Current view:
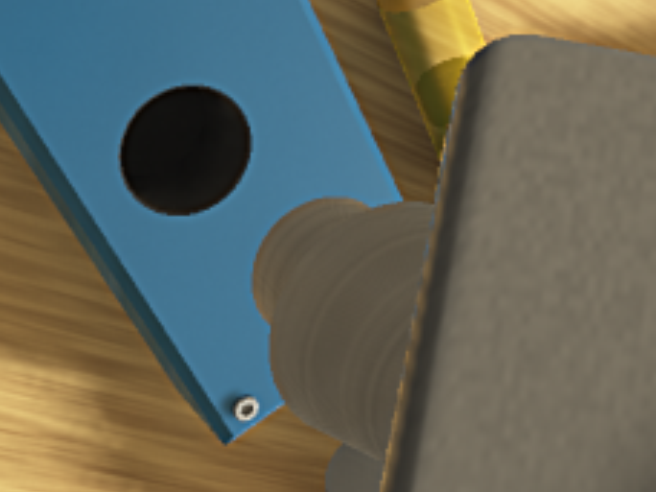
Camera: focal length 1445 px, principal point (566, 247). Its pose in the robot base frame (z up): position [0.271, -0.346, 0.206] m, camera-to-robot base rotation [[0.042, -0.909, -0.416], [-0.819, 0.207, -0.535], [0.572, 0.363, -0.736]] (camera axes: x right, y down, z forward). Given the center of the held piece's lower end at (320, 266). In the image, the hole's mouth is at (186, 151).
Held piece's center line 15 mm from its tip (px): (381, 316)
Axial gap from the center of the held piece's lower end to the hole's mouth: 43.4 mm
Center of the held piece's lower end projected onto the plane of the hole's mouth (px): (181, 150)
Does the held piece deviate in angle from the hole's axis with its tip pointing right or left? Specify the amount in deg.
0°
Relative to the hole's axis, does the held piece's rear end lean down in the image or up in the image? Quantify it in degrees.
0°
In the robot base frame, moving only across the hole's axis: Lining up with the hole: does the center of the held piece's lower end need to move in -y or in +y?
-y
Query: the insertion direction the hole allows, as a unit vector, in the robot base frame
[0.00, 0.00, -1.00]
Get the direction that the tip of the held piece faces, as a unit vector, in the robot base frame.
[0.00, 0.00, -1.00]
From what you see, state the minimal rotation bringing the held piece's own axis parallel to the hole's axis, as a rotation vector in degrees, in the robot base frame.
[0, 0, 0]
